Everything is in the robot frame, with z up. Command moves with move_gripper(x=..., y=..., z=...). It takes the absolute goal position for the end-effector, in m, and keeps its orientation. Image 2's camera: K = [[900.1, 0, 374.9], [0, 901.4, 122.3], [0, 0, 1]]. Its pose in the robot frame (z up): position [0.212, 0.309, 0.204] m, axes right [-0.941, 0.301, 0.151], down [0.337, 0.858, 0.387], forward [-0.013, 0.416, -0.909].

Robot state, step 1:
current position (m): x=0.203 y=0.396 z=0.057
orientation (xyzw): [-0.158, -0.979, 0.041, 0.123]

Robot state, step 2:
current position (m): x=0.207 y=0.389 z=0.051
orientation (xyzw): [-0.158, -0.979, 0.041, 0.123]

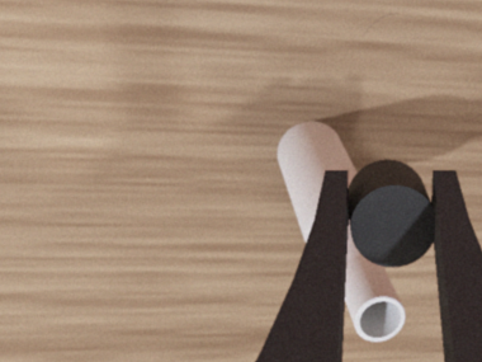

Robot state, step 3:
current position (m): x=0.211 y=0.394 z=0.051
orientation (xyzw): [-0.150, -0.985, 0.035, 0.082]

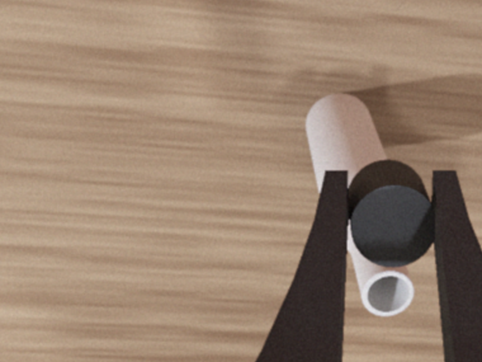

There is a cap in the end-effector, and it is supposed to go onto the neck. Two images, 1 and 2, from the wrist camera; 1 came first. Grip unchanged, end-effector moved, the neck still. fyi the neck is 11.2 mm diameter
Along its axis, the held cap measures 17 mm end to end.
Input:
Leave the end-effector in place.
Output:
move_gripper(x=0.211, y=0.394, z=0.051)

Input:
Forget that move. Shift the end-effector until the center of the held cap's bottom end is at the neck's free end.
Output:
move_gripper(x=0.218, y=0.417, z=0.049)
